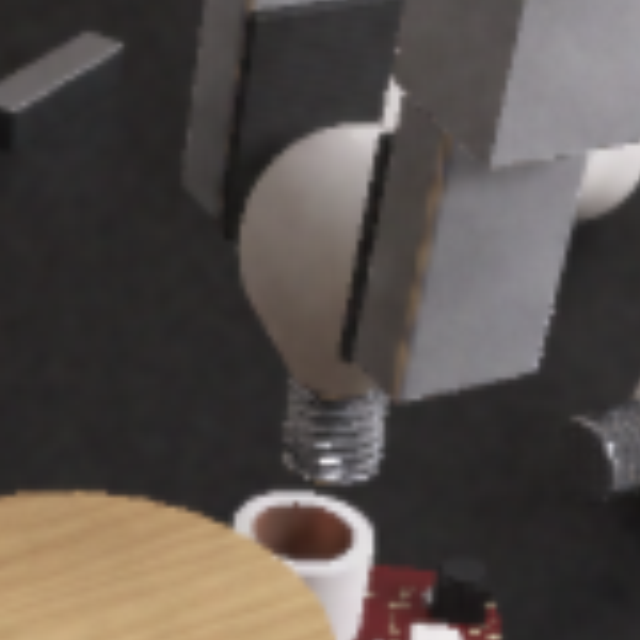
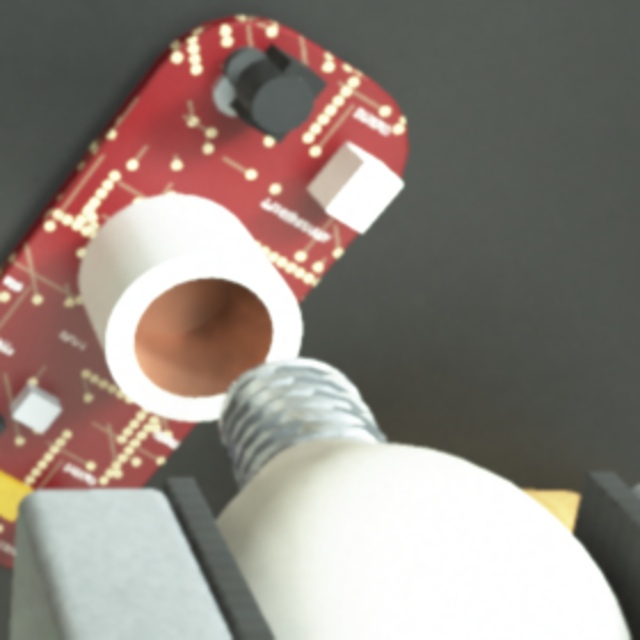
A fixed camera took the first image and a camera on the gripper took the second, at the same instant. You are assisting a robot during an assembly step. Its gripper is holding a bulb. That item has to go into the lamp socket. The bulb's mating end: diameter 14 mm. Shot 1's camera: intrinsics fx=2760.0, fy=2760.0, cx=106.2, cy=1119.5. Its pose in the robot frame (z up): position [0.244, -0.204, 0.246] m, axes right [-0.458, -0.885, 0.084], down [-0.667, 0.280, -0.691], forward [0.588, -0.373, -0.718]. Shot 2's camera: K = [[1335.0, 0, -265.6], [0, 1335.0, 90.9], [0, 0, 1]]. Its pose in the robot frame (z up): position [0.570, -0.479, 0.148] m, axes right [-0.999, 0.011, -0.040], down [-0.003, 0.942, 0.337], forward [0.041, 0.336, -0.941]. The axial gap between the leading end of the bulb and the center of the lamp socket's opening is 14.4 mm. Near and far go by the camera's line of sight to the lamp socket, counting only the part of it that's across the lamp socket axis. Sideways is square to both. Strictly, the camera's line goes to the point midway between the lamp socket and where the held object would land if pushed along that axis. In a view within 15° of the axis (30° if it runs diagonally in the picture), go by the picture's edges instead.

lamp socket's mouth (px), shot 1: (303, 532)
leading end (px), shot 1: (331, 462)
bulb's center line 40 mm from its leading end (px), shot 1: (359, 189)
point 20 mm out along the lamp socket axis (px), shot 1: (323, 412)
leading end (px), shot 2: (288, 415)
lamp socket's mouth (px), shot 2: (203, 338)
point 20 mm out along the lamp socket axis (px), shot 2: (264, 446)
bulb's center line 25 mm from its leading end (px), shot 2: (368, 588)
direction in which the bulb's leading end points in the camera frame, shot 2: [0.13, -0.34, 0.93]
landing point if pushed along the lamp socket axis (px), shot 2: (241, 340)
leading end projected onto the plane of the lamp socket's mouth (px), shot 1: (316, 548)
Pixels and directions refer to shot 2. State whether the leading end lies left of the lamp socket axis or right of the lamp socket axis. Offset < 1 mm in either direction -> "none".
right
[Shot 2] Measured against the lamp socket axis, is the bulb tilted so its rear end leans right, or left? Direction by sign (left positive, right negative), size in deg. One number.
4
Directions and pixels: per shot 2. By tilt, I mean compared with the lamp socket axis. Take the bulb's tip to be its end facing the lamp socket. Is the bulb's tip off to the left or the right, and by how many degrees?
The right, 4°
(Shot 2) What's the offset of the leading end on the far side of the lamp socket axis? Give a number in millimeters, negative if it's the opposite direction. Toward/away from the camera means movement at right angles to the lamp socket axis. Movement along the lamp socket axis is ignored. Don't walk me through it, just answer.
2
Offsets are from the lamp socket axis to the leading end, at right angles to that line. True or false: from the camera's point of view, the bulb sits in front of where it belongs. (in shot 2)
False
